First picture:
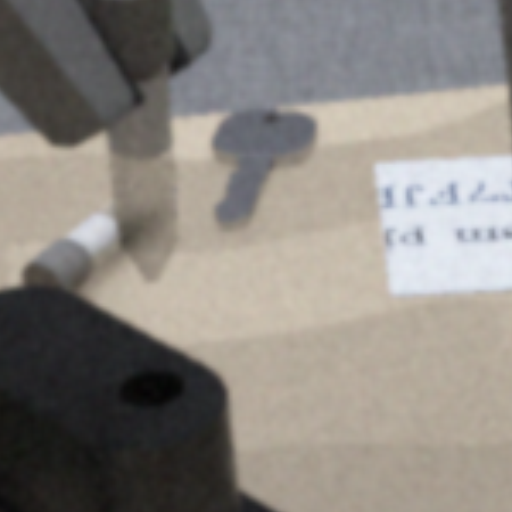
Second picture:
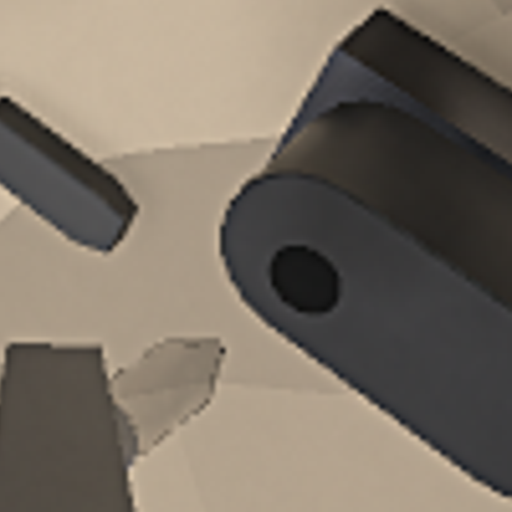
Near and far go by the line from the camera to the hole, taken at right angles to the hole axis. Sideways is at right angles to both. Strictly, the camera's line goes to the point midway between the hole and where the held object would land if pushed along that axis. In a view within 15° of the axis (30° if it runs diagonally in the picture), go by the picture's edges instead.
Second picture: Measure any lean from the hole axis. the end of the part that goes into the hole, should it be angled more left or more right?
left
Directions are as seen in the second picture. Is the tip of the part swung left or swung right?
It's swung right.
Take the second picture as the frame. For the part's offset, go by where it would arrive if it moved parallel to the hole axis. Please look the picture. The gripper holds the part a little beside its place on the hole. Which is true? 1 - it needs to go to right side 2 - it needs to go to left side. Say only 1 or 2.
1
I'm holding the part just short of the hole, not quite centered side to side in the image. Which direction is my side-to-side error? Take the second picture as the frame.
Leftward.
